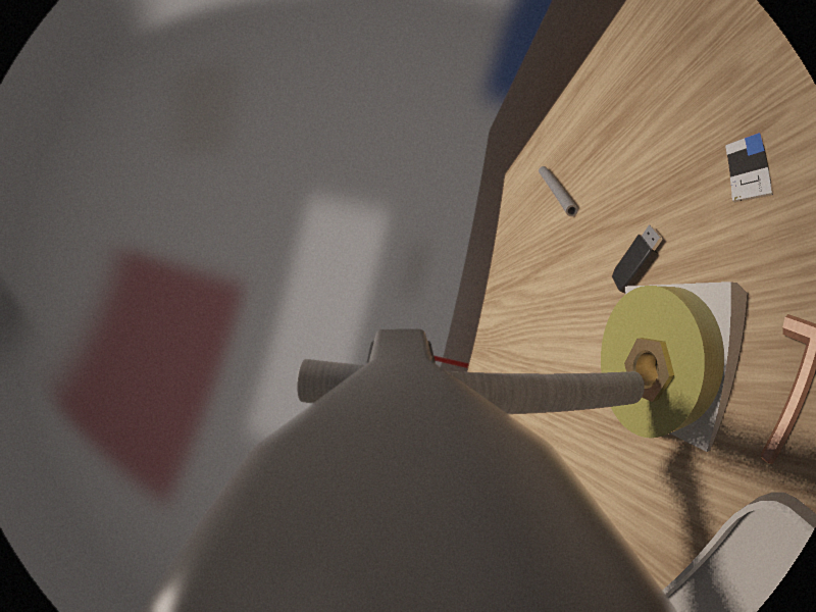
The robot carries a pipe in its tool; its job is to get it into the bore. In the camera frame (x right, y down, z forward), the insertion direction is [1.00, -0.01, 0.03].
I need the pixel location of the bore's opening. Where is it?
[645, 369]
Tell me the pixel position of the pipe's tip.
[632, 387]
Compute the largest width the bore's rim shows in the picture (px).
33
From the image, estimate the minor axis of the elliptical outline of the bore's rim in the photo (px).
22
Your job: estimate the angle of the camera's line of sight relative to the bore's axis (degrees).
42
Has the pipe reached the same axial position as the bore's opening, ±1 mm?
No
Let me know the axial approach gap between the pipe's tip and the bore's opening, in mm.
12.0
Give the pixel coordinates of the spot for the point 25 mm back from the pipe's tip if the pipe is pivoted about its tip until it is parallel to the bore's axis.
[583, 397]
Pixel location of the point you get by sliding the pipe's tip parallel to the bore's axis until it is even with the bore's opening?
[651, 383]
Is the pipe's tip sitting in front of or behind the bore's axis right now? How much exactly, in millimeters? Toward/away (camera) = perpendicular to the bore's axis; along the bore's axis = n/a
2.9 mm in front
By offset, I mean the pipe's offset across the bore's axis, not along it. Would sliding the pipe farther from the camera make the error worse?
No
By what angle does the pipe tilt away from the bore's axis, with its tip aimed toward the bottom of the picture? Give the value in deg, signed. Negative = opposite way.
+4
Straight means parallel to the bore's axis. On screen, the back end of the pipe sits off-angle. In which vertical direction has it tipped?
Up
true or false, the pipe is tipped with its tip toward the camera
false
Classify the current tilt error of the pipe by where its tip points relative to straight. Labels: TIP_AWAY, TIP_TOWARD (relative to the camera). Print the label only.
TIP_AWAY
